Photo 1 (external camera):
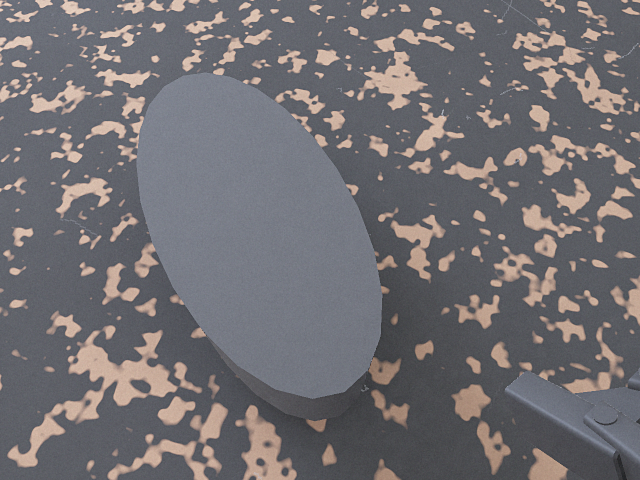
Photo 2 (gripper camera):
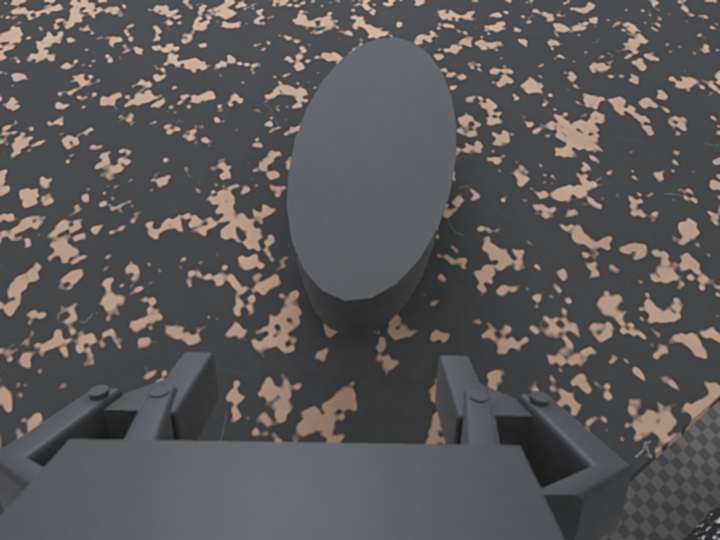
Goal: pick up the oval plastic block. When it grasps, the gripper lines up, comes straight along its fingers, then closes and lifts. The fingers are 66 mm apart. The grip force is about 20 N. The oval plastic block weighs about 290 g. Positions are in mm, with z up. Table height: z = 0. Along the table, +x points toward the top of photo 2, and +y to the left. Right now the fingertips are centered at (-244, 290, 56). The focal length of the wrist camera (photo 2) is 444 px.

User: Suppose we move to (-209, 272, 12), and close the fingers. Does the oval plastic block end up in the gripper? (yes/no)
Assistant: no
